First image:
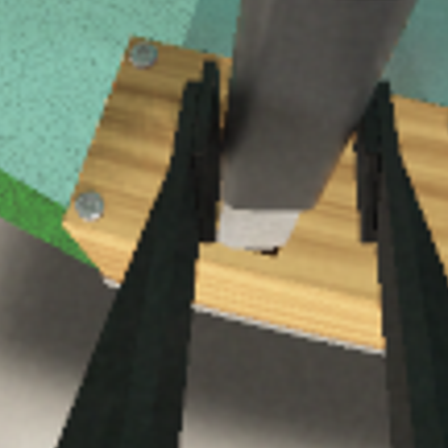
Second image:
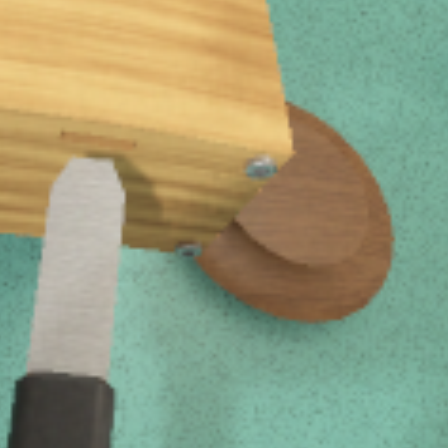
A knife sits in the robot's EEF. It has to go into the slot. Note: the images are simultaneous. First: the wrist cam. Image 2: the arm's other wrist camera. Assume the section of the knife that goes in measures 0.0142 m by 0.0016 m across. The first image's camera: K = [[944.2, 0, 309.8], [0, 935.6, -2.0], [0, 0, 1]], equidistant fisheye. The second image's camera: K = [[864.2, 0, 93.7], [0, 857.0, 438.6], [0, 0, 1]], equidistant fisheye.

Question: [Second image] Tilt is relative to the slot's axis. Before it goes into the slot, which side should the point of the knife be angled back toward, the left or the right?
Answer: It should be angled back toward the left.

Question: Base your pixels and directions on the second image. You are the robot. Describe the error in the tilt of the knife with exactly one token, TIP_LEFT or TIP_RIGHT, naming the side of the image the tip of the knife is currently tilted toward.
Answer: TIP_RIGHT

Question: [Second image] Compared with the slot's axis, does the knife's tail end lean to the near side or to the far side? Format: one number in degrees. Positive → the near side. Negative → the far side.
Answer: +2

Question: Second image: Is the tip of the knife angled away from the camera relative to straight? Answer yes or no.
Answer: yes

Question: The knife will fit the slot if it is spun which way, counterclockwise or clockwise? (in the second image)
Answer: clockwise

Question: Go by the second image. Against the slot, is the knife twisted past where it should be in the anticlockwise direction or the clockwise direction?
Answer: anticlockwise

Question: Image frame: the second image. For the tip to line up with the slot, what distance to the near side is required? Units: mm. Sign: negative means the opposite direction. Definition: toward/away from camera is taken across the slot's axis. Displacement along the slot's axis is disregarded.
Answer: -3.3

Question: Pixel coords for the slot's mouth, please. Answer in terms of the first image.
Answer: [244, 241]

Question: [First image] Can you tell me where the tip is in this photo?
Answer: [249, 247]

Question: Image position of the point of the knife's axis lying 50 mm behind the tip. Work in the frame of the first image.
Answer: [270, 178]

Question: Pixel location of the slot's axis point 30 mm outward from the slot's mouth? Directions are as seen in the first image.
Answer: [235, 200]

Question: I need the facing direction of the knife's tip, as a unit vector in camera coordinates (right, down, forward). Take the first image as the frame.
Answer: [-0.13, 0.48, 0.87]

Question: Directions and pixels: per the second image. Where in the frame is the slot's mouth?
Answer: [98, 140]

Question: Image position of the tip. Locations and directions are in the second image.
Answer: [91, 160]

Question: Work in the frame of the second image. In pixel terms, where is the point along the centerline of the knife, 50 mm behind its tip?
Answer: [64, 395]

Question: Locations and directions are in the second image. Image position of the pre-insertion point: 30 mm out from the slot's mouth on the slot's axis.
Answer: [102, 269]

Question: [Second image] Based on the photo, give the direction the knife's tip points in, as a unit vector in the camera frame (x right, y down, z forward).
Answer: [0.09, -0.95, 0.29]

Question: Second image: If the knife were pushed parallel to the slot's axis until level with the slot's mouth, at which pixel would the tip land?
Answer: [90, 131]

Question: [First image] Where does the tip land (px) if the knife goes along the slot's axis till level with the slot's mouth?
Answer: [251, 255]
